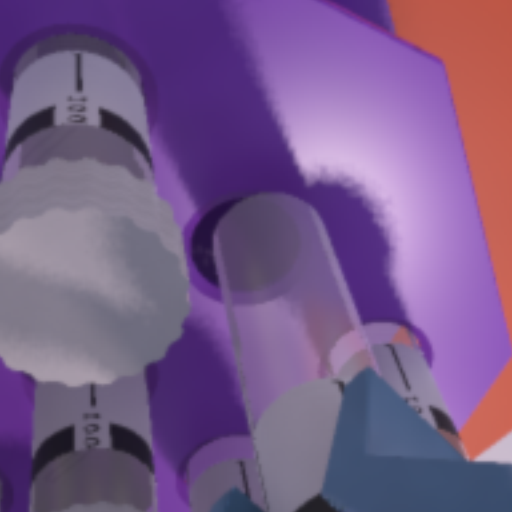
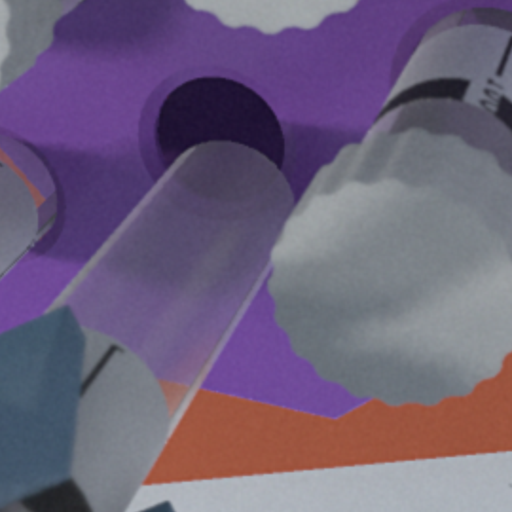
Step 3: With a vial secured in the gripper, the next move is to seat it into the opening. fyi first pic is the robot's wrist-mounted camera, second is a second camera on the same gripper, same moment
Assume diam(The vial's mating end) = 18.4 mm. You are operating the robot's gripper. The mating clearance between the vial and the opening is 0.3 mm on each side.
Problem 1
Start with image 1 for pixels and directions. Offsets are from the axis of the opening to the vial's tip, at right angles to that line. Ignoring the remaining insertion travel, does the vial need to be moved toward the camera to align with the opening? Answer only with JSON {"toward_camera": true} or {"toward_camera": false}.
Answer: {"toward_camera": false}
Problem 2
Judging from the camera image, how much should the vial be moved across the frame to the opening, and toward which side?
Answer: 4.0 mm toward the left
